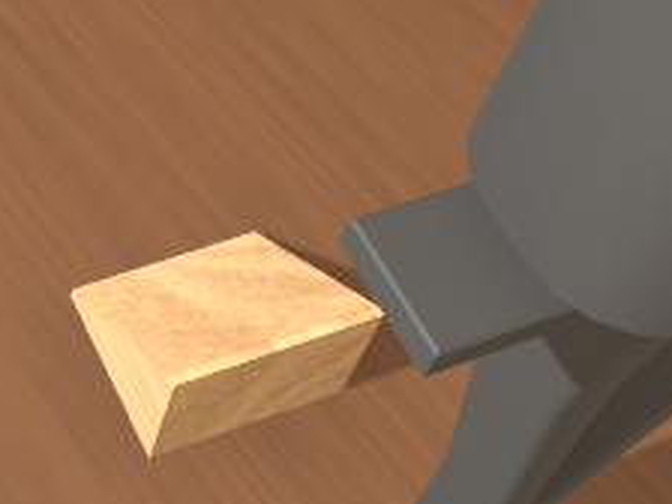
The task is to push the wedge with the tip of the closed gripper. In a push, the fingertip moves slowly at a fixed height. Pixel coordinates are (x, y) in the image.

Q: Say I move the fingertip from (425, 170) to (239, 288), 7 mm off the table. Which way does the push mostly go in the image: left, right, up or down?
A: left

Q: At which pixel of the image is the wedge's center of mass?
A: (225, 339)

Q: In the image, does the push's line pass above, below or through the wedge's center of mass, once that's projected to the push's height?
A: Above it

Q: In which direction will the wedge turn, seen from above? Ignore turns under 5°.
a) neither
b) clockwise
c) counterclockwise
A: c
